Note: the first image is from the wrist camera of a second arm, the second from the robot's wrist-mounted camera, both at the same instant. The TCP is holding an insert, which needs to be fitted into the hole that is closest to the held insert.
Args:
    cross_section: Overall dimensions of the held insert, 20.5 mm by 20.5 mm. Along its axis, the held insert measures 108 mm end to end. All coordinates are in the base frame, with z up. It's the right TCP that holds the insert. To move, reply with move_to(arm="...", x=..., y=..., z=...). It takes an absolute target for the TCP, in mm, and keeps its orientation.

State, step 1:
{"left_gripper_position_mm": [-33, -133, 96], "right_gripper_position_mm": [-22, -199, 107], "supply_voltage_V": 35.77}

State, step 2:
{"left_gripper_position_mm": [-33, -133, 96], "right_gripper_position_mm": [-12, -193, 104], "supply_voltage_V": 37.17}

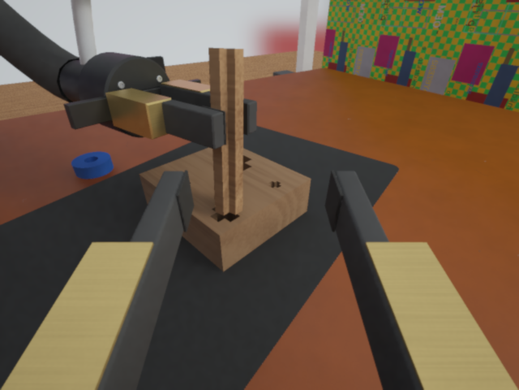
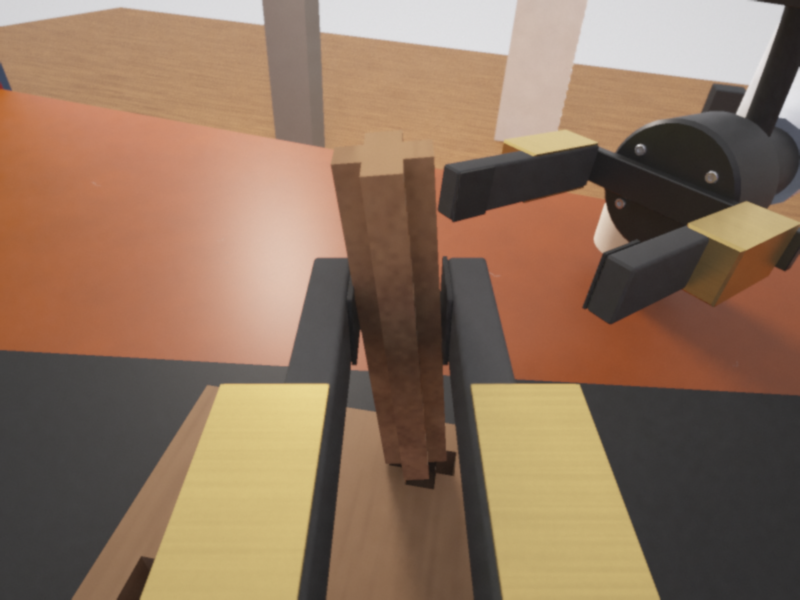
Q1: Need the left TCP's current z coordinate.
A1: 96 mm
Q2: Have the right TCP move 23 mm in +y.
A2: move_to(arm="right", x=-12, y=-170, z=104)
